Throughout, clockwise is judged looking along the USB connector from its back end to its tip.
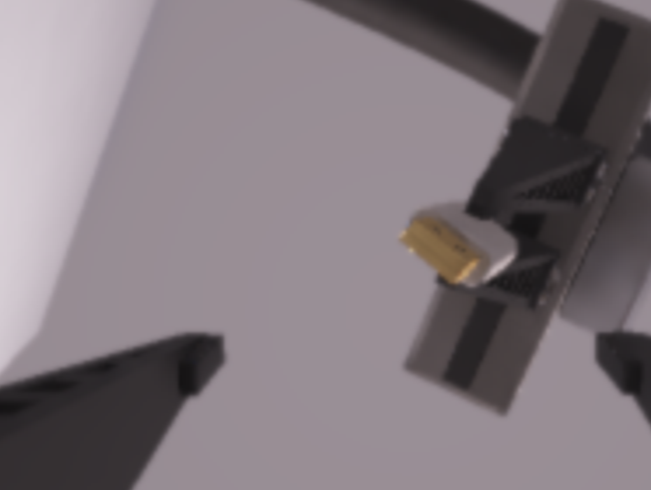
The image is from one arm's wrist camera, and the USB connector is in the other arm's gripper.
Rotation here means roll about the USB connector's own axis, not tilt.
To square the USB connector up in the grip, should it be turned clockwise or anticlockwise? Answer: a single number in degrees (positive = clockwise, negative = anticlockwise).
15.0

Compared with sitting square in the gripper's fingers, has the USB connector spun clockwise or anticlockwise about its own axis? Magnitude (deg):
anticlockwise, 15.0°
